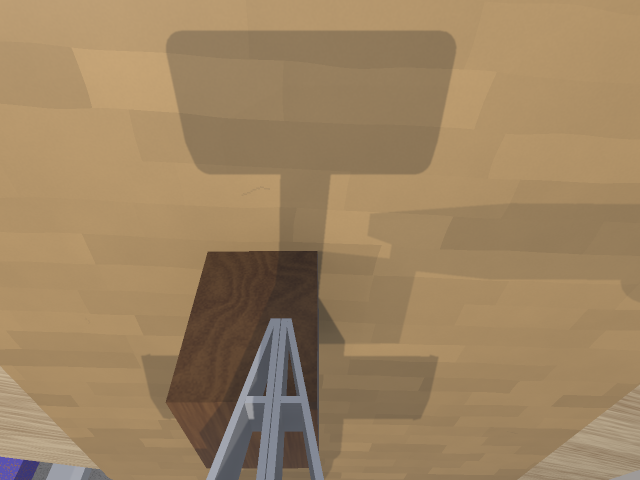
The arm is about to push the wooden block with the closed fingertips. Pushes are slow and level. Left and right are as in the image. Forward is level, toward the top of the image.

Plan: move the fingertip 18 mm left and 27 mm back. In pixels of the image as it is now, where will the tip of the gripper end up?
(233, 375)

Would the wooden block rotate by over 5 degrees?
Yes
